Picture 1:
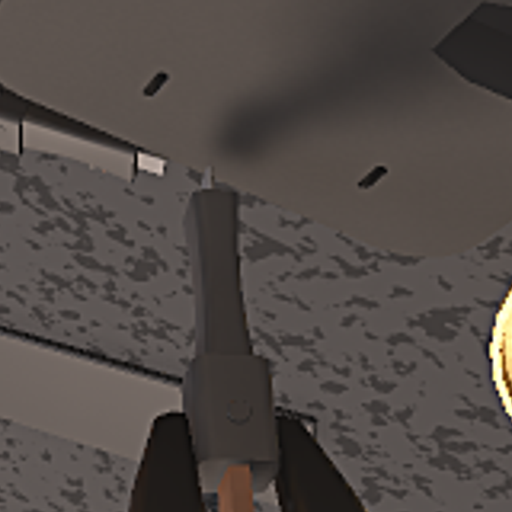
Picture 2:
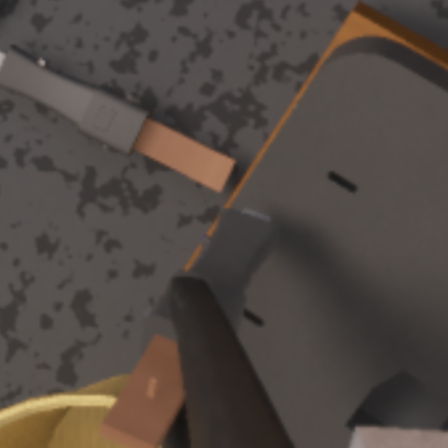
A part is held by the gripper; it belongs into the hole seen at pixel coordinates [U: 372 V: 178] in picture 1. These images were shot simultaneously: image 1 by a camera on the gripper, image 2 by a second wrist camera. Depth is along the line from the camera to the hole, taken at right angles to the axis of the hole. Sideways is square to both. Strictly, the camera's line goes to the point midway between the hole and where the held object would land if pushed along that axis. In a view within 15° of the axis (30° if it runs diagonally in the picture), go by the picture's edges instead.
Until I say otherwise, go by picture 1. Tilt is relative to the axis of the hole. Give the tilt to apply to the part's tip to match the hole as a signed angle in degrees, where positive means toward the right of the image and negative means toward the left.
+14°

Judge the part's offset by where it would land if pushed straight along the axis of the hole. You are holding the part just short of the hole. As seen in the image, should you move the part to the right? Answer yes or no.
Yes

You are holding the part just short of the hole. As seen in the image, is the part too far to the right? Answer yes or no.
No

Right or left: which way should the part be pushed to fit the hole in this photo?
It should be pushed to the right.

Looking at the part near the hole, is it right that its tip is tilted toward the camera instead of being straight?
Yes

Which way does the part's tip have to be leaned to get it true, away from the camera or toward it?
Away

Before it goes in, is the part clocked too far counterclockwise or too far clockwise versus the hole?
counterclockwise

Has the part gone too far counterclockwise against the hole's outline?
Yes

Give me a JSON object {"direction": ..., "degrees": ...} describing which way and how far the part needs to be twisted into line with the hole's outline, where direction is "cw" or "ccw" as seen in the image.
{"direction": "cw", "degrees": 17}

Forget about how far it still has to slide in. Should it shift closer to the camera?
Yes
